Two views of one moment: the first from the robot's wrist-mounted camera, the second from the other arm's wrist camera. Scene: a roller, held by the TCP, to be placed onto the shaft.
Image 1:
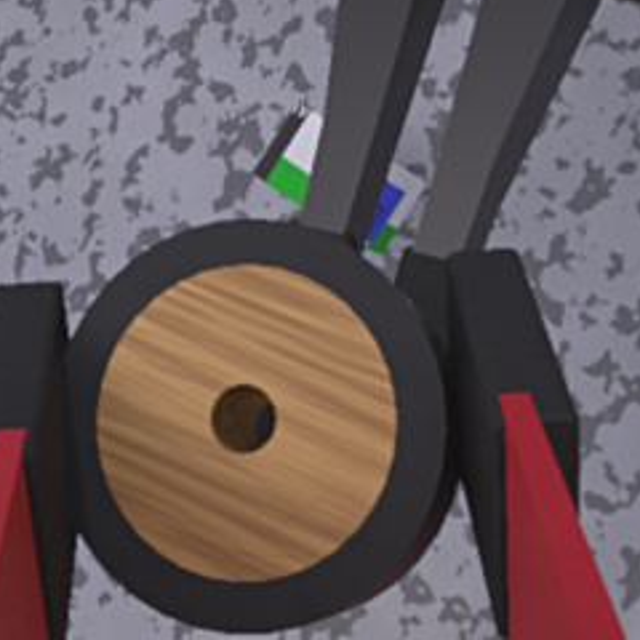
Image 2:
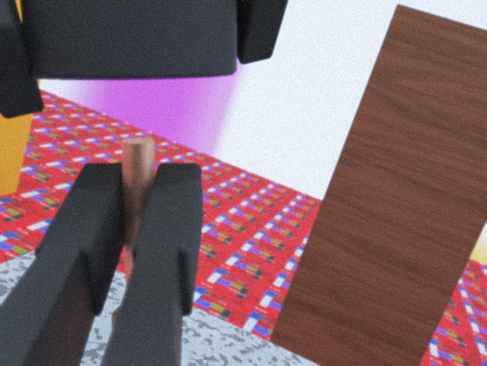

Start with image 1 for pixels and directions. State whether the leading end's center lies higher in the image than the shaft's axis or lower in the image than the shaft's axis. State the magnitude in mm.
Lower, 3 mm
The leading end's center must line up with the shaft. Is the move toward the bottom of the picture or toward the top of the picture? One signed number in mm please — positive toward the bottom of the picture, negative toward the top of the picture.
-3
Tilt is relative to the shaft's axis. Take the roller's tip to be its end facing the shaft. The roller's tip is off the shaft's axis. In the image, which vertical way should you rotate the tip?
Down
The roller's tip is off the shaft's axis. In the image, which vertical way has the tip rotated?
Up
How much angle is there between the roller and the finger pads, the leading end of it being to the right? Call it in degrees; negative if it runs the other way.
11
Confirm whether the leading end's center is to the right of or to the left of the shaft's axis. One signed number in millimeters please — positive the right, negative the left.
0
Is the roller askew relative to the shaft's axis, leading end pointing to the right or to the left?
Left
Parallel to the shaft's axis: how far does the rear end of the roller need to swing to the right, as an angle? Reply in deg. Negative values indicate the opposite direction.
-2
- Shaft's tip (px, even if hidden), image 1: (310, 410)
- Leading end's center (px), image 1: (284, 429)
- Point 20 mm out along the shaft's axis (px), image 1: (271, 394)
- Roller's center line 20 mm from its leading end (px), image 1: (247, 419)
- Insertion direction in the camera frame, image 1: [0.27, 0.33, 0.91]
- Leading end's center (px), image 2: (136, 75)
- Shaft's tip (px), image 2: (138, 140)
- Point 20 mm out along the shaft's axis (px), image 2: (136, 40)
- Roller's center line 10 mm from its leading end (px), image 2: (133, 25)
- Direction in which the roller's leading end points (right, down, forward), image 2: [0.01, 0.97, 0.24]
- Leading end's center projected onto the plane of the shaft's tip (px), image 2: (137, 137)
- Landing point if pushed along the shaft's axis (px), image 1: (309, 438)
